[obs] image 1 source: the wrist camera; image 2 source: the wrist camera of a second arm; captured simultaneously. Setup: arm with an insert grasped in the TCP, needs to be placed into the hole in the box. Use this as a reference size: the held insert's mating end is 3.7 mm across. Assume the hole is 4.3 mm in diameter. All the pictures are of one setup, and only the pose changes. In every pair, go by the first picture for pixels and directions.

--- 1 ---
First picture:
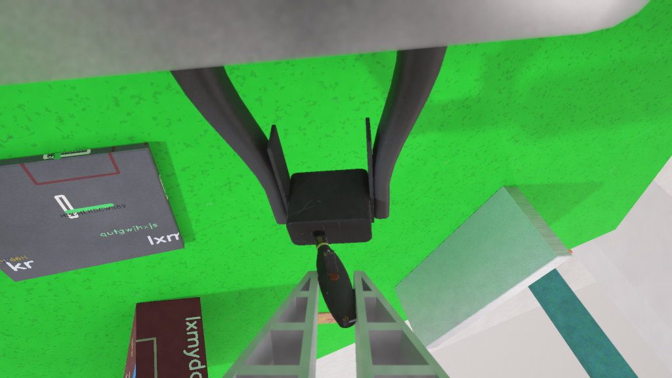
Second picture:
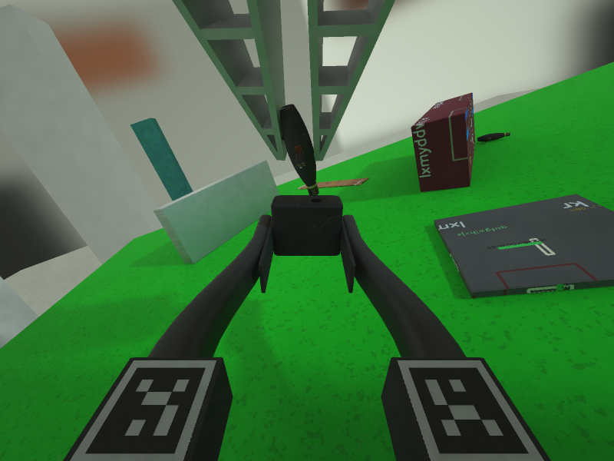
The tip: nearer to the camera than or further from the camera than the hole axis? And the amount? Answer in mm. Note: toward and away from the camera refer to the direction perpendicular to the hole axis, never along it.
Nearer, 2.3 mm
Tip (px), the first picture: (320, 239)
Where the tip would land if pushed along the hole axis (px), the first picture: (320, 230)

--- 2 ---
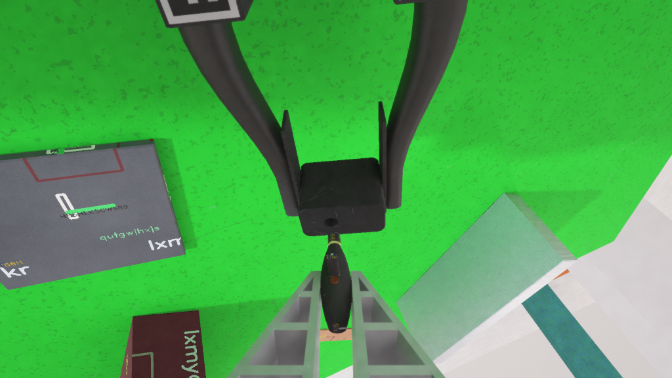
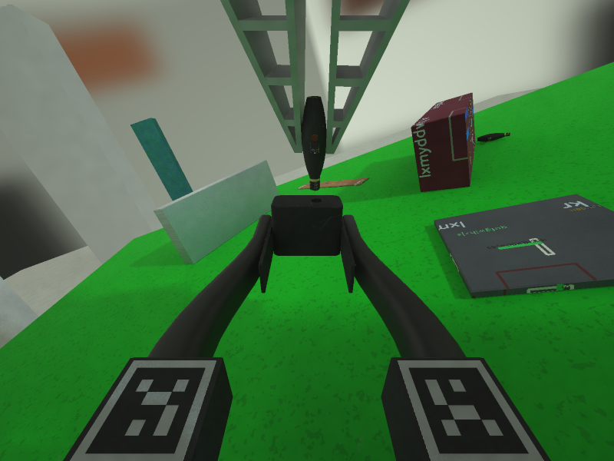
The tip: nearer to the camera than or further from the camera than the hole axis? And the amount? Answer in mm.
Further, 1.3 mm
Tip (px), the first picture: (334, 236)
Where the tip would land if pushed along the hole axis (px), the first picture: (333, 225)
